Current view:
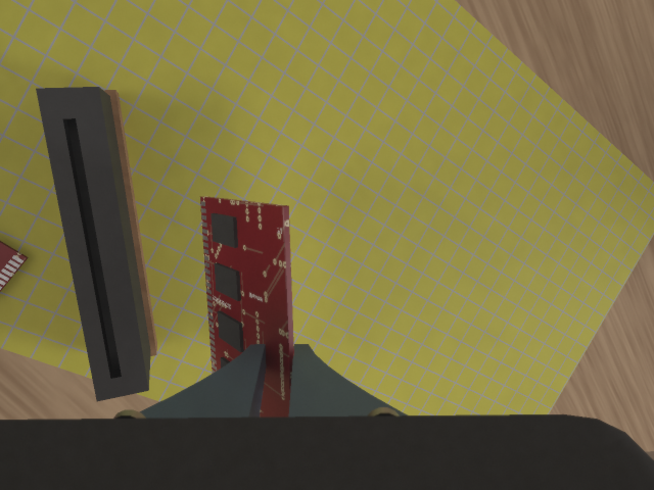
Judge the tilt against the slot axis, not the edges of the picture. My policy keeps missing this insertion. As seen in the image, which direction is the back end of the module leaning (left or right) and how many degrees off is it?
Right, 17 degrees
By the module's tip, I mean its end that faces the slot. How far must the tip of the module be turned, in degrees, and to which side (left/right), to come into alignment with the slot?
17 degrees, right
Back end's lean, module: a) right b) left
a
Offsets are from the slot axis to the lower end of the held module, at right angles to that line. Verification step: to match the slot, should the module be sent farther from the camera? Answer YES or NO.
NO
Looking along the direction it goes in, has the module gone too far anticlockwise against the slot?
No
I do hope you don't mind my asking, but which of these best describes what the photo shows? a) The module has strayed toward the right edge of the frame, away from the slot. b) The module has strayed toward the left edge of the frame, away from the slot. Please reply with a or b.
a
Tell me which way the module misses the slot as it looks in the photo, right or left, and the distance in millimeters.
Right, 34 millimeters
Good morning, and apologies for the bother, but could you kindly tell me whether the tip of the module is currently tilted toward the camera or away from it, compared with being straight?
Away
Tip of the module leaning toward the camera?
No
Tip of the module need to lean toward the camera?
Yes
